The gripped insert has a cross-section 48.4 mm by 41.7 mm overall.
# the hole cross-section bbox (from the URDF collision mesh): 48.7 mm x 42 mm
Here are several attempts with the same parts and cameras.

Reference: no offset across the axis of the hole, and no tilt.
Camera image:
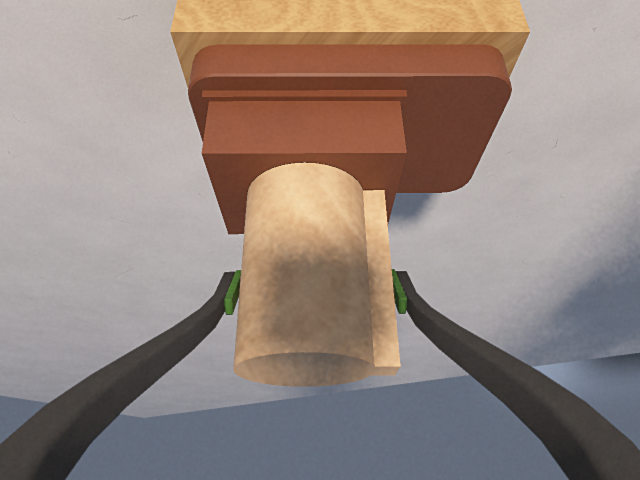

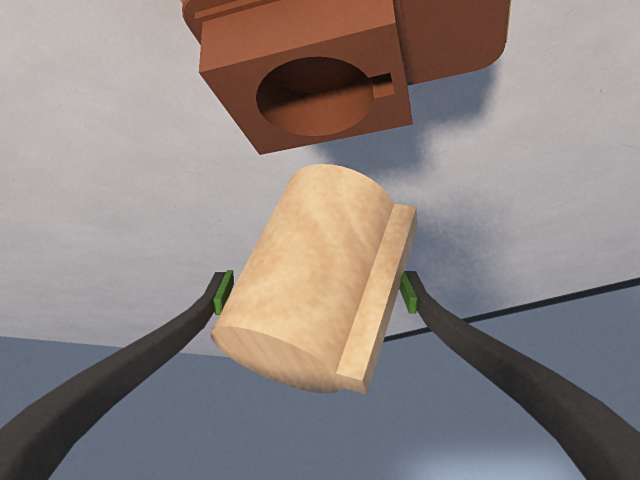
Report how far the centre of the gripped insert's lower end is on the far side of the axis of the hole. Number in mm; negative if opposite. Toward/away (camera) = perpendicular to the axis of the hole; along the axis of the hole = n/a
17
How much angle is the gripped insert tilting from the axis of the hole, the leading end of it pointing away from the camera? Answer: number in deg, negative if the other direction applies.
12
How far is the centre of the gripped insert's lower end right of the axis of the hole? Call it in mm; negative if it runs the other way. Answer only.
7
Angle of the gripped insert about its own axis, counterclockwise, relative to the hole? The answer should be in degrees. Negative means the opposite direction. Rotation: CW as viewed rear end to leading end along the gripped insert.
-2

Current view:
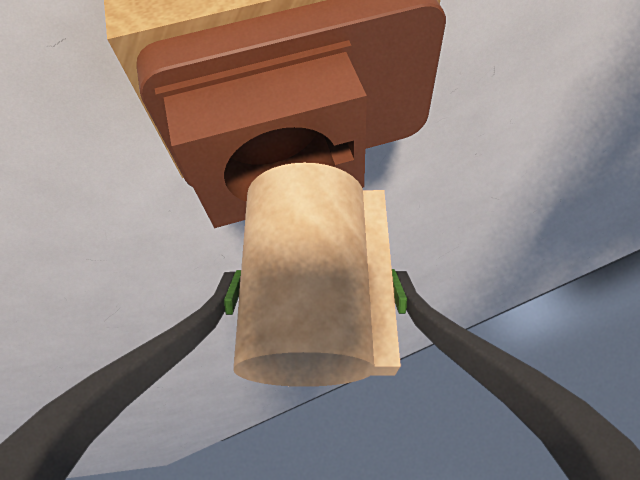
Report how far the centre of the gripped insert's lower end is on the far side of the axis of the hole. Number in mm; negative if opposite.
4
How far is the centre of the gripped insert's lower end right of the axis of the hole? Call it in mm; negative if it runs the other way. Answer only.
5
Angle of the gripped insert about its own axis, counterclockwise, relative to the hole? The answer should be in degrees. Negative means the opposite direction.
-4

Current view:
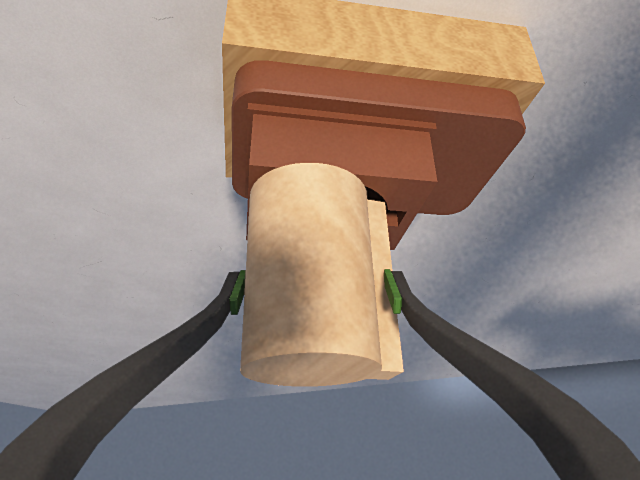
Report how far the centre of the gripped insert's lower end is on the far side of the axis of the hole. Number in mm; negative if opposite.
-11
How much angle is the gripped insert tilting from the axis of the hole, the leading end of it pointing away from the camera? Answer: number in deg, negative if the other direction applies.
0
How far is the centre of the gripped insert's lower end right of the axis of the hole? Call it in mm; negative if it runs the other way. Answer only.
-9
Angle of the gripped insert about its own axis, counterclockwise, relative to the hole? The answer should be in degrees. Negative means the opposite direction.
-9

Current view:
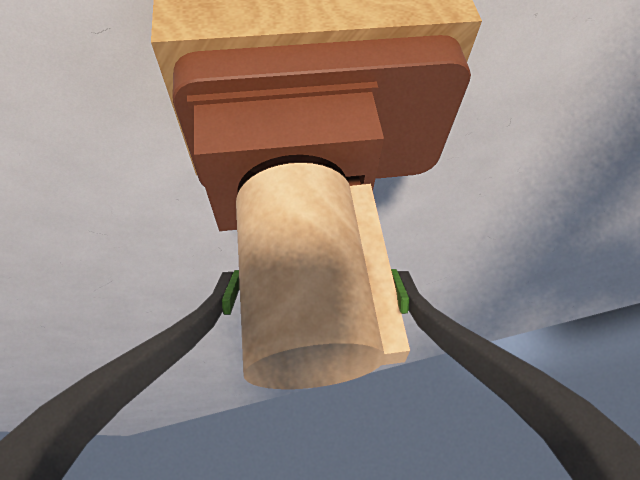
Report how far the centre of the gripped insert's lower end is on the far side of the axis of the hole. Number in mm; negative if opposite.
-6
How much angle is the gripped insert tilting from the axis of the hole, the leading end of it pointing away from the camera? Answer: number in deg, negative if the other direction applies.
3
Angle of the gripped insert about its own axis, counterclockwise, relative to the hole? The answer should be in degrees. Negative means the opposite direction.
2
